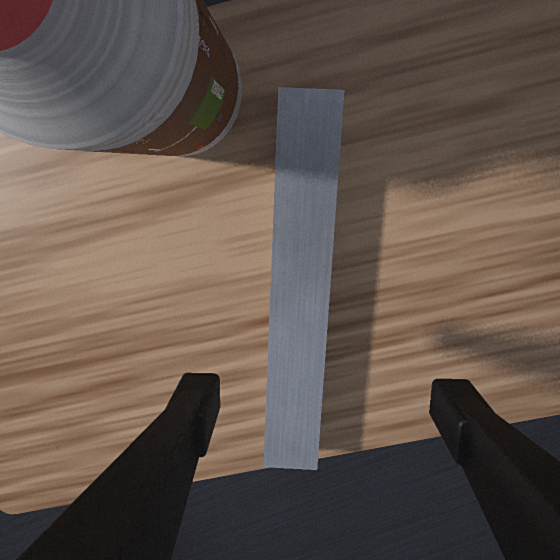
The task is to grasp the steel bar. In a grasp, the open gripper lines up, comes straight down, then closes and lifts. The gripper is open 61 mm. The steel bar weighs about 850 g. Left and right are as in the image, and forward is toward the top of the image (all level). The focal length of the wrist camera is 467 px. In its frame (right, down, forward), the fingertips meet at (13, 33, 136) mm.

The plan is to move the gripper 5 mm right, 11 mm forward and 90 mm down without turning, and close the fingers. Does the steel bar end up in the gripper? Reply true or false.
true
